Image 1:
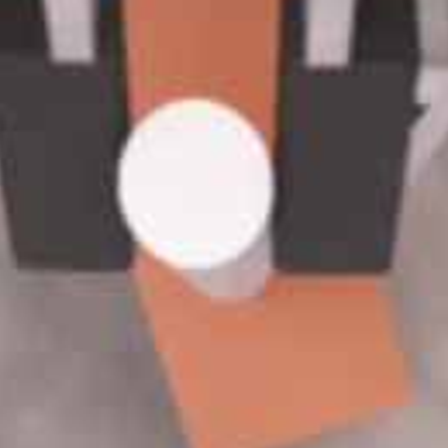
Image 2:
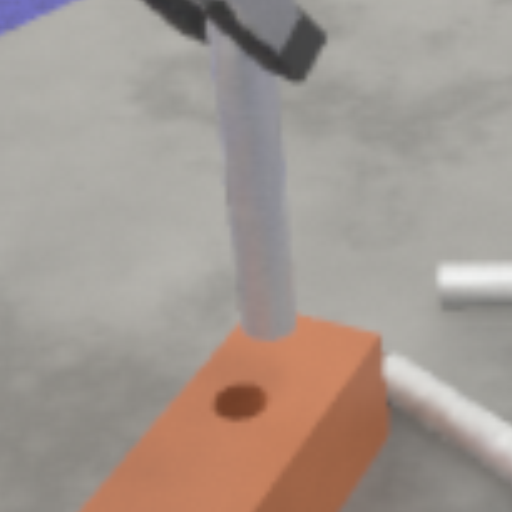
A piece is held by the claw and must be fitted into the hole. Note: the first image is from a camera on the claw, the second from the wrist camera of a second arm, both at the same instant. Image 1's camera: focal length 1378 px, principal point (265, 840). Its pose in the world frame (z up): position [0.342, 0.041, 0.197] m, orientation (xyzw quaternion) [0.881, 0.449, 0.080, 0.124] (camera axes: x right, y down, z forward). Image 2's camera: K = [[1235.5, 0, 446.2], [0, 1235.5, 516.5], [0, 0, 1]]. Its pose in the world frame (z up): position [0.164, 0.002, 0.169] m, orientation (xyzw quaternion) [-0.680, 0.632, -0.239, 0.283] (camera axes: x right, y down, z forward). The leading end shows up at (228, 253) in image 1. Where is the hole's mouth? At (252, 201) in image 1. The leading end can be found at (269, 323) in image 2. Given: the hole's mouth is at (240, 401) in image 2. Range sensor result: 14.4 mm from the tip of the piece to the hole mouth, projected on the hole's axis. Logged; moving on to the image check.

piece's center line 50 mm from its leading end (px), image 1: (205, 204)
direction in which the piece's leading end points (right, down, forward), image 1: [0.01, -0.33, 0.94]
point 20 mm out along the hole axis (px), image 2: (222, 310)
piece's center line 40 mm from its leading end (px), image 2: (247, 104)
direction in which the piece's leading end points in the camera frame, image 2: [-0.02, 0.69, 0.72]
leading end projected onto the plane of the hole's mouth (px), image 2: (280, 388)
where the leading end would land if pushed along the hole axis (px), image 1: (227, 268)

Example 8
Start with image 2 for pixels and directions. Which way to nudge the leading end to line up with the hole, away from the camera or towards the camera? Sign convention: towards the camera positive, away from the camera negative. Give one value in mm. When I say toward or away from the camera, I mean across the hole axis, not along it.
2

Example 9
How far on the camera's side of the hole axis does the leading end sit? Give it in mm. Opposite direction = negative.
-2

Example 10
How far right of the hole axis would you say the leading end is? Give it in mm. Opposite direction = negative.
7

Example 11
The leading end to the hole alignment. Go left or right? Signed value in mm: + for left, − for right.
7

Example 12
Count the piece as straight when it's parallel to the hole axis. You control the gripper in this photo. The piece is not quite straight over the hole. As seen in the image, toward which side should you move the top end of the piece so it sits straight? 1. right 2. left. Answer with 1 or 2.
2

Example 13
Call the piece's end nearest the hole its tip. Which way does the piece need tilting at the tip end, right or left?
Right

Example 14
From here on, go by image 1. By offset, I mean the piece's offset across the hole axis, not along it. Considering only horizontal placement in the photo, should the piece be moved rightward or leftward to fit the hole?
It should be moved rightward.

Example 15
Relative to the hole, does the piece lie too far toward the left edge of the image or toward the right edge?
It lies too far toward the left edge.

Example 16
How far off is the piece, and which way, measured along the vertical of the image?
7 mm toward the bottom
